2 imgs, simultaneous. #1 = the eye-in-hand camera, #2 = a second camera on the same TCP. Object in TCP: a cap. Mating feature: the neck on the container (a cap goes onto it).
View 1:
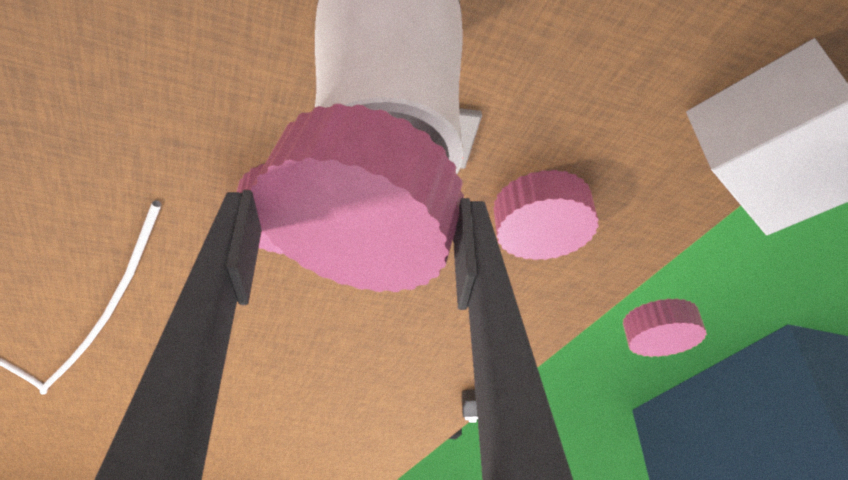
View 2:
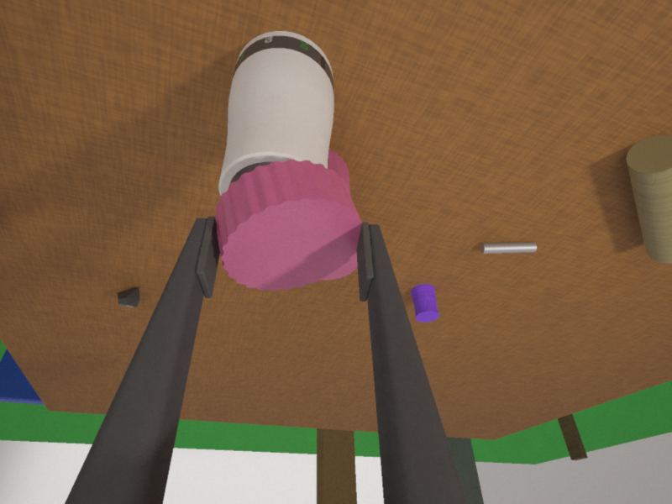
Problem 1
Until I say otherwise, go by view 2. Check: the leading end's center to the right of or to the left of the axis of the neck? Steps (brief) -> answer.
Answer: Leading end at x=284, y=212, neck at x=274, y=196
Gap along the axis ≈ 7.2 mm
Pushed straight on, it lands at x=285, y=197
Its miss has a component of 11.1 px to the right
Scale that way ≈ 2.96 px/mm
Offset = 11.1 / 2.96 = 3.8 mm
Final answer: Right
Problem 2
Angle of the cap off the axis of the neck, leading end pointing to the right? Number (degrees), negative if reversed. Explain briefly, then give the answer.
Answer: Leading end at x=284, y=212
10 mm back along its center line: x=290, y=235
If it were straight, that would be at x=282, y=236
The difference has a component of 8.3 px to the right
At about 3.17 px/mm, that's 8.3 / 3.17 = 2.6 mm
Its back end leans asin(2.6 / 10) = 15° that way, so its leading end points to the left
Final answer: -15
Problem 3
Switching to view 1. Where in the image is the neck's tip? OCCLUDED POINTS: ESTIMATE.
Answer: x=386, y=159
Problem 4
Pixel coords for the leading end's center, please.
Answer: x=370, y=180
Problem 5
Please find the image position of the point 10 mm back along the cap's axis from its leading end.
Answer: x=356, y=212
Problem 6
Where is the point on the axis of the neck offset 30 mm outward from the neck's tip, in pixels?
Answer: x=384, y=262
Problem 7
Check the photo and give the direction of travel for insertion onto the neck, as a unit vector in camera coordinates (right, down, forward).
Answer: [-0.02, -0.80, 0.59]
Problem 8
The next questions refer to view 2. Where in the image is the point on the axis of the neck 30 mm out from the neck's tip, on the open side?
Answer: x=267, y=268
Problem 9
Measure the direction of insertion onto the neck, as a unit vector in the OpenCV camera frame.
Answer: [-0.02, -0.80, 0.59]
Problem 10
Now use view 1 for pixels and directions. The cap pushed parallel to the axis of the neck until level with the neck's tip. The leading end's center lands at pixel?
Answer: x=371, y=158
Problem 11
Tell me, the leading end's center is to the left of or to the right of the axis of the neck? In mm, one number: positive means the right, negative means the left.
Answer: -3.7
